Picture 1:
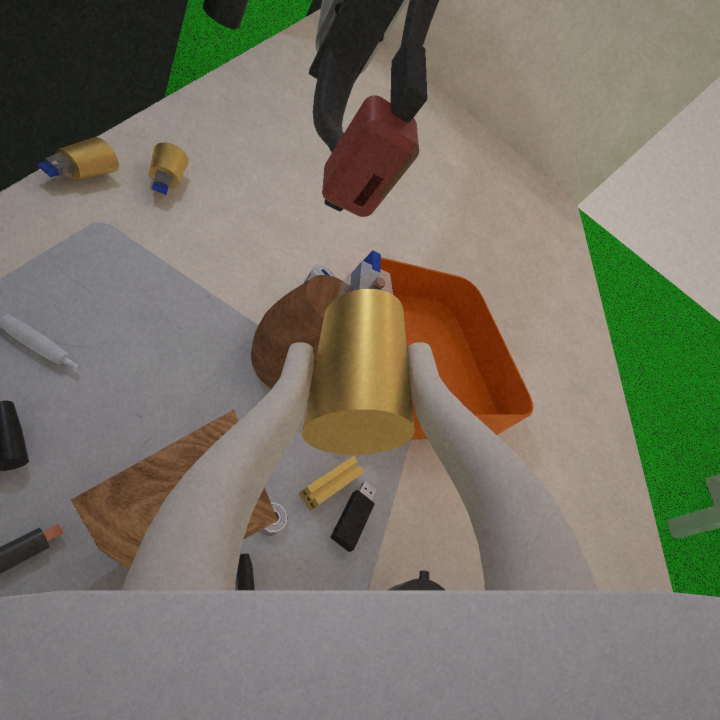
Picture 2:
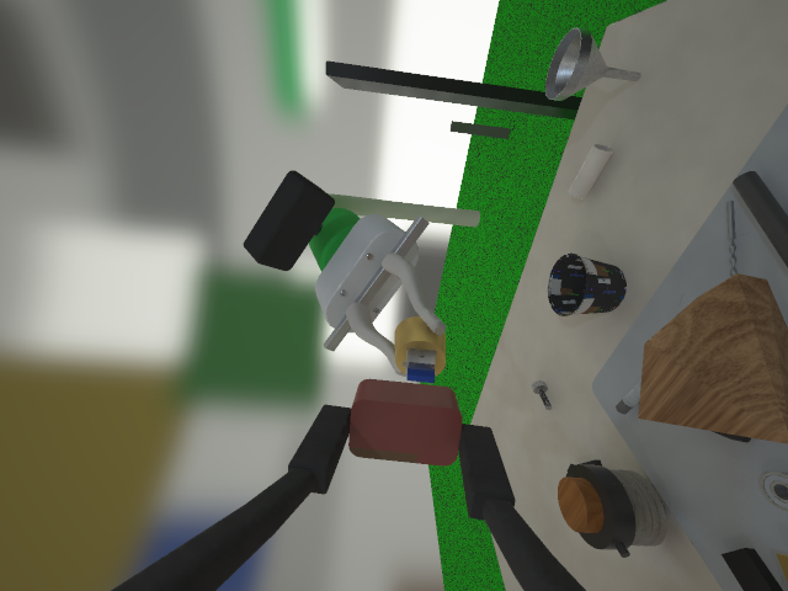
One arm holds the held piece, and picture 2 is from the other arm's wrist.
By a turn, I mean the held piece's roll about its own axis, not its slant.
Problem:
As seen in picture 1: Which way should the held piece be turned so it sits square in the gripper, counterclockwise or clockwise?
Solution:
counterclockwise
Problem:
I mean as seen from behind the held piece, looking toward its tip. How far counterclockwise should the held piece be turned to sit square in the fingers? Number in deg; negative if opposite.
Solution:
32
